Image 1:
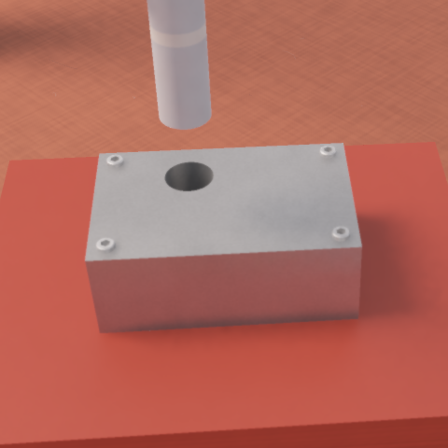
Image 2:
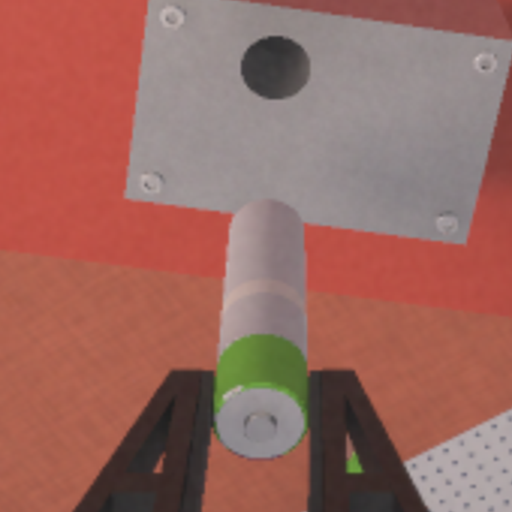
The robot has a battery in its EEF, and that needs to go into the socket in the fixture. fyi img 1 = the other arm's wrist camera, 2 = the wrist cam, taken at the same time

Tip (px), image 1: (185, 116)
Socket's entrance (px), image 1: (189, 176)
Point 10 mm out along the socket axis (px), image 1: (186, 150)
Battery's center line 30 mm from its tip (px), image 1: (177, 15)
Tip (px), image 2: (267, 230)
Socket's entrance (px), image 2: (275, 68)
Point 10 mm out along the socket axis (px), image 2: (274, 89)
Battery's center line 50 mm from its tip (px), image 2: (260, 423)
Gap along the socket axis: 33.9 mm
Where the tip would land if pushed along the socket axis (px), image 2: (272, 142)
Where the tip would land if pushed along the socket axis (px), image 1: (194, 212)
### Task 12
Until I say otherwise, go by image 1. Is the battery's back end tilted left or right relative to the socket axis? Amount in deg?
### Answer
Right, 1°
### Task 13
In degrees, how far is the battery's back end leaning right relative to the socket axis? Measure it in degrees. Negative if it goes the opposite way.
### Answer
+1
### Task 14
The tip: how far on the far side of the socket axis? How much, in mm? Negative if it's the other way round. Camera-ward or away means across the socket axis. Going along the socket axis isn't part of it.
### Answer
-18.0
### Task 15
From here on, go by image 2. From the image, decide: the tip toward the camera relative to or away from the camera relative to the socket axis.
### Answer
Away
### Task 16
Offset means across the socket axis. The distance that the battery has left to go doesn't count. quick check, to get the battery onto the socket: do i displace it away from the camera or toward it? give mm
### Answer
toward the camera, 18.0 mm
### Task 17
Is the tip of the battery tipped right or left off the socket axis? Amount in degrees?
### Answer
Left, 1°
